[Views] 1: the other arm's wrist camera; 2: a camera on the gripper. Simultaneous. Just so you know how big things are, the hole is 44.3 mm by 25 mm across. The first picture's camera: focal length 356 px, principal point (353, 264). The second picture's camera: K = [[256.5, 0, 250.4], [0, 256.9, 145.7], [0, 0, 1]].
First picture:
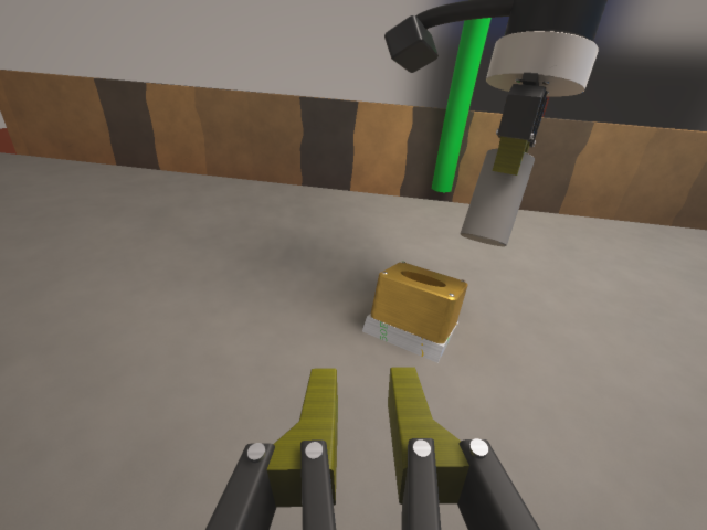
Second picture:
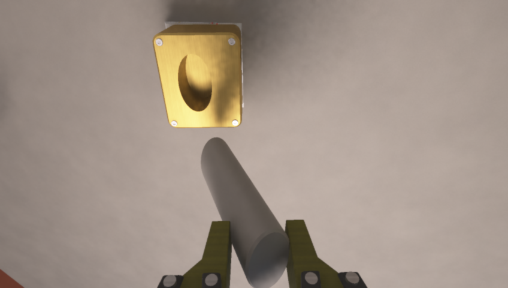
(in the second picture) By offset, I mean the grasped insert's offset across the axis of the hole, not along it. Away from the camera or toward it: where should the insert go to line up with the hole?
Toward it
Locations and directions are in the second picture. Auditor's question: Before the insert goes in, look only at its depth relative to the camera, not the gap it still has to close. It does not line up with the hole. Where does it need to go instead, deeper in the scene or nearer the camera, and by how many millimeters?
Nearer the camera, 31.1 mm
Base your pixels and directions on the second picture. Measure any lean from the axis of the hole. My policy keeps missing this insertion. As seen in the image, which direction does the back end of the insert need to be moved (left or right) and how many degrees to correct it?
Left, 20 degrees
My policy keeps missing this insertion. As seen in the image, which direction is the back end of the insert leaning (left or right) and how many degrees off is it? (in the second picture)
Right, 20 degrees
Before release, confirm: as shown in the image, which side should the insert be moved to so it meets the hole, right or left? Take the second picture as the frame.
Left
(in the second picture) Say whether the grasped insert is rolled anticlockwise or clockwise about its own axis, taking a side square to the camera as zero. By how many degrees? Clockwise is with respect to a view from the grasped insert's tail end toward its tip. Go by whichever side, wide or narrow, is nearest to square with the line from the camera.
18 degrees clockwise
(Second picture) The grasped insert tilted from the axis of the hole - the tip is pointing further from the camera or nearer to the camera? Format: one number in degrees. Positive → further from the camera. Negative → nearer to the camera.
9
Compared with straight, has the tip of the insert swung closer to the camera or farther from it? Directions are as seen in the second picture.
farther
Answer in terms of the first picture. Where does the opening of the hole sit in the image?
(422, 278)
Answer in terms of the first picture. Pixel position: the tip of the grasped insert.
(482, 240)
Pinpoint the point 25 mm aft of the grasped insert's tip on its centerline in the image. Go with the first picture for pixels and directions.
(491, 214)
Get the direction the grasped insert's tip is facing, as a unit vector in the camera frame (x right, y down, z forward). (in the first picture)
[-0.32, 0.95, -0.04]
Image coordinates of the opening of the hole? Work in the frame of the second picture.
(195, 84)
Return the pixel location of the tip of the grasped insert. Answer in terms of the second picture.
(216, 162)
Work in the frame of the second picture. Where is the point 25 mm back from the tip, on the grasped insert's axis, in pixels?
(227, 184)
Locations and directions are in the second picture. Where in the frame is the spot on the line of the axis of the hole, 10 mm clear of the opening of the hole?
(192, 89)
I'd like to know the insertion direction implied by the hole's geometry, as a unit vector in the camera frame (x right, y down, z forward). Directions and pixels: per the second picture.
[-0.02, -0.53, 0.84]
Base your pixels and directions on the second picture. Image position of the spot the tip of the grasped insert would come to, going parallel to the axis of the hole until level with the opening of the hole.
(221, 130)
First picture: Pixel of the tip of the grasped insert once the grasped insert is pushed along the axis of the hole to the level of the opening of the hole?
(468, 287)
